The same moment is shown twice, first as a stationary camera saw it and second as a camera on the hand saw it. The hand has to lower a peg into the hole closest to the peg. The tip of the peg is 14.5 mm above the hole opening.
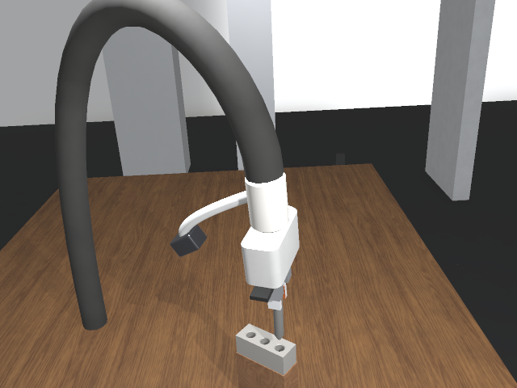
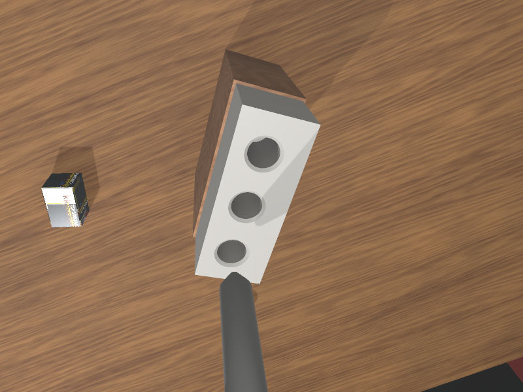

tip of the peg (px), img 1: (279, 338)
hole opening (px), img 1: (279, 347)
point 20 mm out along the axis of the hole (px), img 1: (279, 335)
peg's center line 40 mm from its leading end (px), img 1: (278, 314)
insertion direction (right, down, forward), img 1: [0.05, 0.92, 0.40]
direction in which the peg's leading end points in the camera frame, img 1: [0.05, 0.92, 0.40]
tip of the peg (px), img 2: (234, 275)
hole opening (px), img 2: (232, 253)
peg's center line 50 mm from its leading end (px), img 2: (245, 386)
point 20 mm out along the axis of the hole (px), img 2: (235, 284)
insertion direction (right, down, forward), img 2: [-0.13, -0.50, 0.86]
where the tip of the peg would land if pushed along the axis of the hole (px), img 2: (231, 253)
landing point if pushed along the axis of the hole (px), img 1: (279, 347)
